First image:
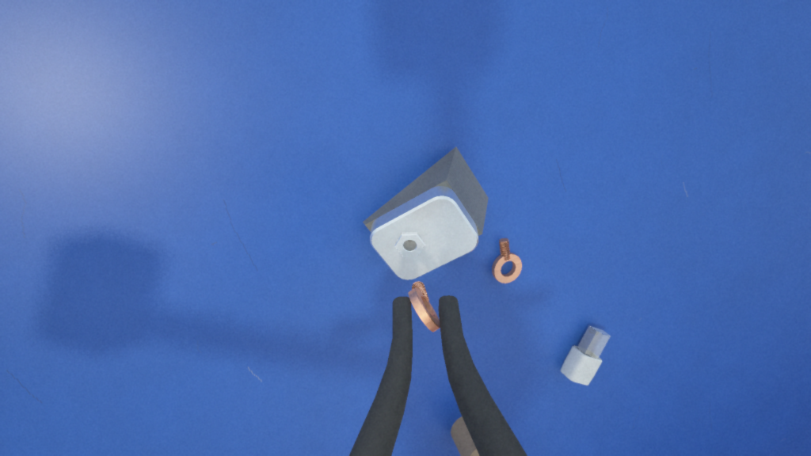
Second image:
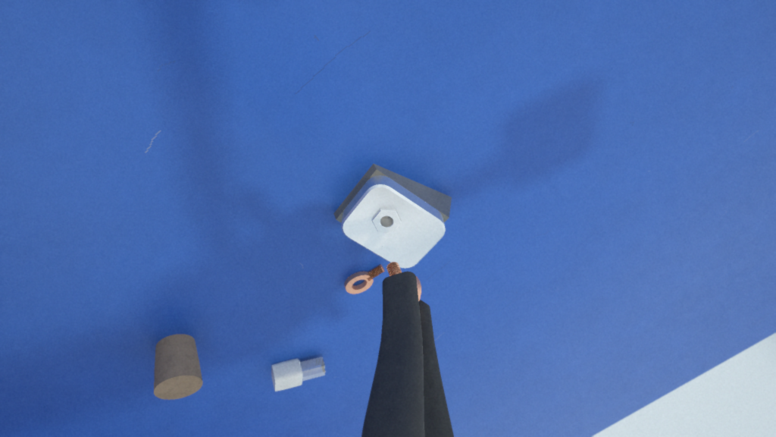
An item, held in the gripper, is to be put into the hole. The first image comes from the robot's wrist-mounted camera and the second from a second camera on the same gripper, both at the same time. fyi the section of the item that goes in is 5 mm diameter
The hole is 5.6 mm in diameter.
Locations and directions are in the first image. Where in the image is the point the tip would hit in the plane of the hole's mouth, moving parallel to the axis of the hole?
(418, 244)
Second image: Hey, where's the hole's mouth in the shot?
(386, 221)
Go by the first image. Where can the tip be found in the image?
(417, 286)
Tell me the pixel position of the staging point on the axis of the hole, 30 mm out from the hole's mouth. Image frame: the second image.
(388, 263)
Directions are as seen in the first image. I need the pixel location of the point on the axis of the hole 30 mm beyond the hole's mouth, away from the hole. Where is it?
(408, 292)
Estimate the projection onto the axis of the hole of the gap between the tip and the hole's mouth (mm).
27.6 mm
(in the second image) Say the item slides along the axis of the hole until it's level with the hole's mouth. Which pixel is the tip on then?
(390, 227)
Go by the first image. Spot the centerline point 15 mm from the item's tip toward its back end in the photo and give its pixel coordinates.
(424, 308)
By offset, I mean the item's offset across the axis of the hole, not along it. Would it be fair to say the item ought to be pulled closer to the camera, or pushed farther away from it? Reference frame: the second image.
pulled
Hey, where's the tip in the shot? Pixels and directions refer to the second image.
(392, 266)
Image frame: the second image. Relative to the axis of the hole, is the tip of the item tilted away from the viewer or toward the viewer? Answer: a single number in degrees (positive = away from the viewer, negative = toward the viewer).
-5.0
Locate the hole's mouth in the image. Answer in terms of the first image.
(409, 245)
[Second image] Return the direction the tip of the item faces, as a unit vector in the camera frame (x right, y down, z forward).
[-0.24, -0.57, 0.79]
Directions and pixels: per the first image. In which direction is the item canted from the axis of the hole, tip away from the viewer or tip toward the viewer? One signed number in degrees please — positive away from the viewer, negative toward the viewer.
10.4
